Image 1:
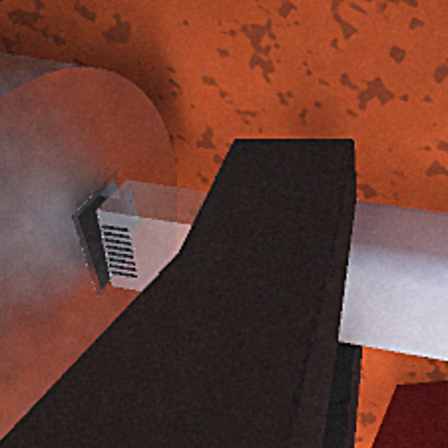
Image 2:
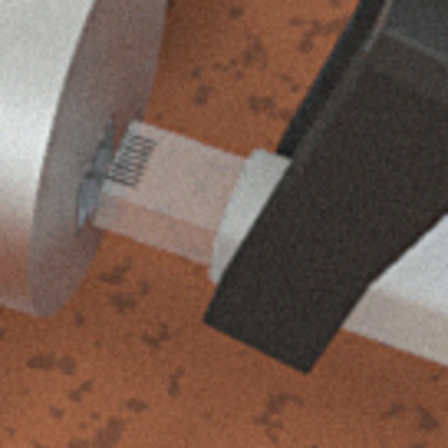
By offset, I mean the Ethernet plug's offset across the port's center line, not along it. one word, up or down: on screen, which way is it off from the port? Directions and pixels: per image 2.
up

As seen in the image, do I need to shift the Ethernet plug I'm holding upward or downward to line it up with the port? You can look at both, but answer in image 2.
downward

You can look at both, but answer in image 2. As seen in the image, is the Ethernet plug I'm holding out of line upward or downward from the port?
upward

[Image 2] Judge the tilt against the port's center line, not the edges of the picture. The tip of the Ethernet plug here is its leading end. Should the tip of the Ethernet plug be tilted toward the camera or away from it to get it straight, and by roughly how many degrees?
Away from the camera, 4°

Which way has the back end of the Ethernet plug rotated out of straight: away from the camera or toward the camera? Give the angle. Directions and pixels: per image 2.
Away from the camera, 4°

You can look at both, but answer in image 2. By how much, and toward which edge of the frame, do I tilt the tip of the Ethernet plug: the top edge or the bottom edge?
3° toward the bottom edge

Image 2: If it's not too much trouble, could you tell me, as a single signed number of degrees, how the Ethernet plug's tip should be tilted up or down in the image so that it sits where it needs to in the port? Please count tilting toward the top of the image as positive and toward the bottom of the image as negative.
-3°
